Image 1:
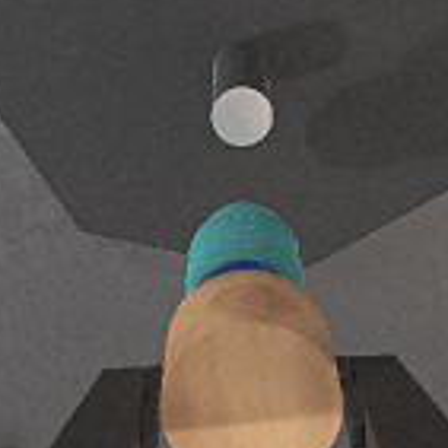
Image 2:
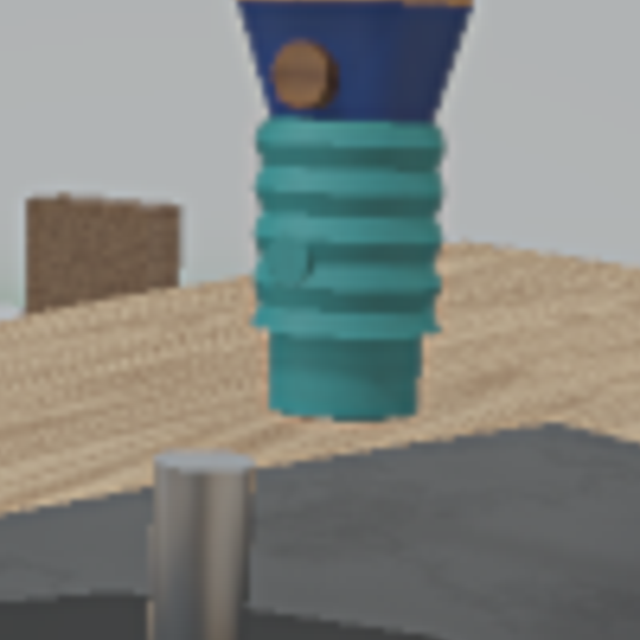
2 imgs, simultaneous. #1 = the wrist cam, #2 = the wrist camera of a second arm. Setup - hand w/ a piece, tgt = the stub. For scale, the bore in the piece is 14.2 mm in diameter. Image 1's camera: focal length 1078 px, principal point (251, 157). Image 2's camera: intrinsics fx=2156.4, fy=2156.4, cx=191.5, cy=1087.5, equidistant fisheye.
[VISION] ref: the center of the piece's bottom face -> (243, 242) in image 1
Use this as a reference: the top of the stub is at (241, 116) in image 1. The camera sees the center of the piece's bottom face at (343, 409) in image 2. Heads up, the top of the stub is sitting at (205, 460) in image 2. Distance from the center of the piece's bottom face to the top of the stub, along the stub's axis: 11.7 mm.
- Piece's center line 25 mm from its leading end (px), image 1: (245, 287)
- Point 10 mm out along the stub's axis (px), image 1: (242, 130)
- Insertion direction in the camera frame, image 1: [-0.02, -0.33, 0.94]
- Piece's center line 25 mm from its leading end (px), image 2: (349, 212)
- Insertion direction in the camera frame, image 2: [-0.05, 0.87, 0.49]
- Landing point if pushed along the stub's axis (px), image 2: (337, 499)
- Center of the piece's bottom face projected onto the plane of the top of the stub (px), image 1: (242, 222)

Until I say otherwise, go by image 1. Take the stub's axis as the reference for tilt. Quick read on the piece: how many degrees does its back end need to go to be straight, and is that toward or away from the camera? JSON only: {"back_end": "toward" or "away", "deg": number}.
{"back_end": "away", "deg": 3}

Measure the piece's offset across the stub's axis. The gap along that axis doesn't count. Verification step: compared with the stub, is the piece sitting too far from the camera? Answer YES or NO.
YES

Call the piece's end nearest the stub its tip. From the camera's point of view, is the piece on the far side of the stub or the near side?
The far side
